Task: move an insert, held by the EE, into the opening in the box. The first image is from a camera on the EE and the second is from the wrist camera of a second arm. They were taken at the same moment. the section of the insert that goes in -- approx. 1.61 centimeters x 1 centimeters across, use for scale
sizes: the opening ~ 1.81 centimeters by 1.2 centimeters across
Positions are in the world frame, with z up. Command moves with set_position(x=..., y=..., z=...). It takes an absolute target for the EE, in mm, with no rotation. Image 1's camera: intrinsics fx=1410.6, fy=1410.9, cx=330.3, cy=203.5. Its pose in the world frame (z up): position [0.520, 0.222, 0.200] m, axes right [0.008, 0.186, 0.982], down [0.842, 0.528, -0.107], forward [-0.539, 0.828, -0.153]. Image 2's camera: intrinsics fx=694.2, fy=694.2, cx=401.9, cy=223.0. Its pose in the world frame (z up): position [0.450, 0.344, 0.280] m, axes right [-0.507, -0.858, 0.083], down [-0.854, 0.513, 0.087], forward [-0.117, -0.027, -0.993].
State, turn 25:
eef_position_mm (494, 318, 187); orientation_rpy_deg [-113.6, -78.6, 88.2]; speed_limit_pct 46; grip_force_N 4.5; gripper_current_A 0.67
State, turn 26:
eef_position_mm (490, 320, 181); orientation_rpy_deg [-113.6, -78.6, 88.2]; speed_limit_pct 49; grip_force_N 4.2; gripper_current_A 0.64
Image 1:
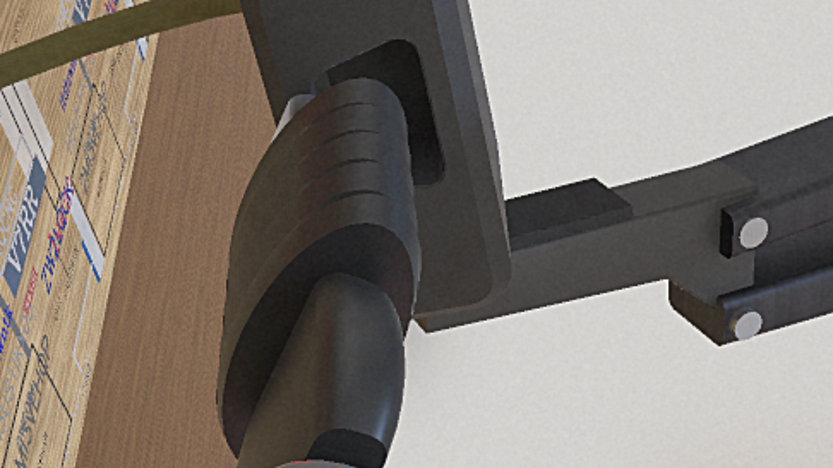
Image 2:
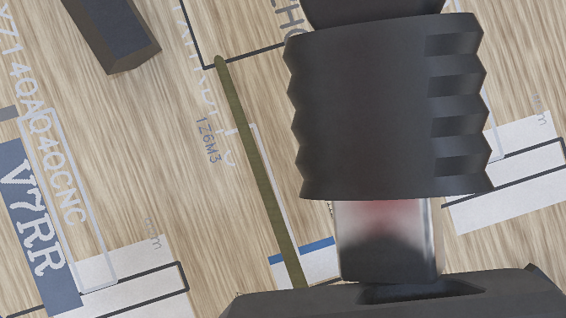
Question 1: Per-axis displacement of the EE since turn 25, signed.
(-4, 2, -6)
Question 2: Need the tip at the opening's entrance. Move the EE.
set_position(x=488, y=319, z=188)
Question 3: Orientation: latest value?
[-113.6, -78.6, 88.2]
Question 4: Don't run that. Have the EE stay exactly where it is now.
set_position(x=490, y=320, z=181)
